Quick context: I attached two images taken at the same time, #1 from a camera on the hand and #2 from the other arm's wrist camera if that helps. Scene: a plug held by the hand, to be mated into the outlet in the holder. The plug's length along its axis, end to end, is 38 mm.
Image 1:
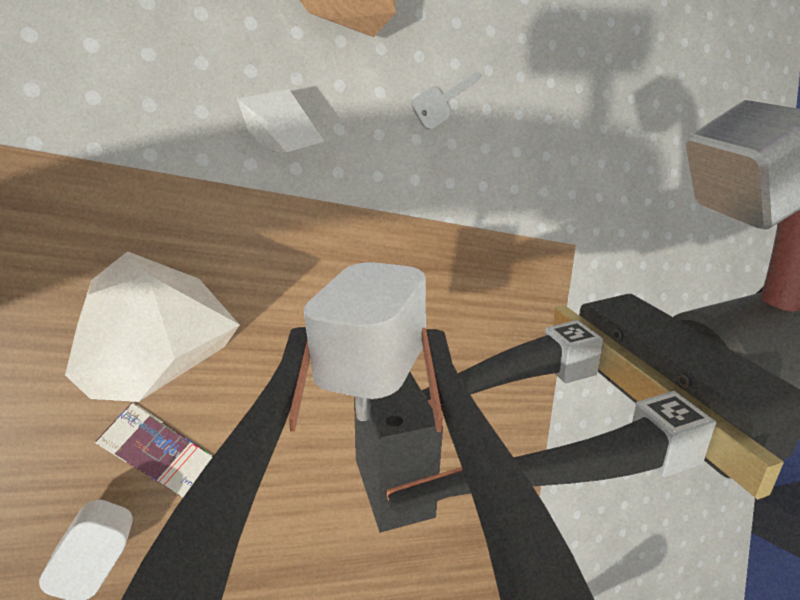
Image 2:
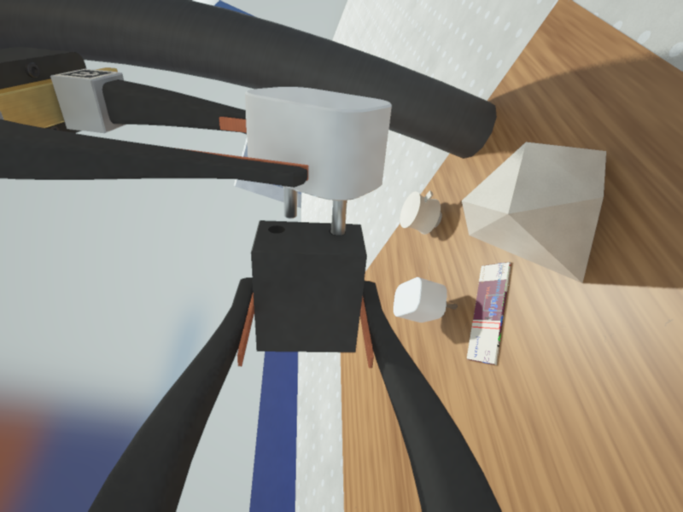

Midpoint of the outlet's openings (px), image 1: (385, 401)
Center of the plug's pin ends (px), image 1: (375, 398)
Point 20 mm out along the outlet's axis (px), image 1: (385, 347)
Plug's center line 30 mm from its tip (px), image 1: (369, 315)
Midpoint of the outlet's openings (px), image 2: (307, 230)
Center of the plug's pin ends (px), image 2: (313, 224)
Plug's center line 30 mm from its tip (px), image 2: (316, 128)
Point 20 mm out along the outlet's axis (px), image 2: (308, 169)
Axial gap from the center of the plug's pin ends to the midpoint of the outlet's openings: 0.7 mm
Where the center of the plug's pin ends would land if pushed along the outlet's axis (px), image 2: (313, 226)
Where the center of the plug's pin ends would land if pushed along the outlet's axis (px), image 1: (375, 399)
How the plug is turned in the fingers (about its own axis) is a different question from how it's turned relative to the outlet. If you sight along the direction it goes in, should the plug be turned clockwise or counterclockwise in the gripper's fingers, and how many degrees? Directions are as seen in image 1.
Counterclockwise, 22 degrees
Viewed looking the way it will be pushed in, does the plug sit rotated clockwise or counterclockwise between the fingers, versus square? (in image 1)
clockwise
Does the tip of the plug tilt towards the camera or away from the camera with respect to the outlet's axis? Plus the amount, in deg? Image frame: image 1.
Away, 1°
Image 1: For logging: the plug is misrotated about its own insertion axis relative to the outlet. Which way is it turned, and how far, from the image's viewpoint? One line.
clockwise 37 degrees
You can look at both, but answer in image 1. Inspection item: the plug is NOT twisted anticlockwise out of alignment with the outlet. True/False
True
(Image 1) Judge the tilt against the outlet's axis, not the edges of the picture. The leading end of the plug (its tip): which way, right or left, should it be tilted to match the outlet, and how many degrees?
Left, 3°
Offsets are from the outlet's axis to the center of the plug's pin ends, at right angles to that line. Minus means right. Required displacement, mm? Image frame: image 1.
-3.1 mm
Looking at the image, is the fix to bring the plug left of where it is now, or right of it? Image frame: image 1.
The fix is to bring it right.
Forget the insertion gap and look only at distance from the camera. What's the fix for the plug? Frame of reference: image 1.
Move it toward the camera.
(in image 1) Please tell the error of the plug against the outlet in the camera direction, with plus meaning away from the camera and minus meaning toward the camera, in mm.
+1.1 mm
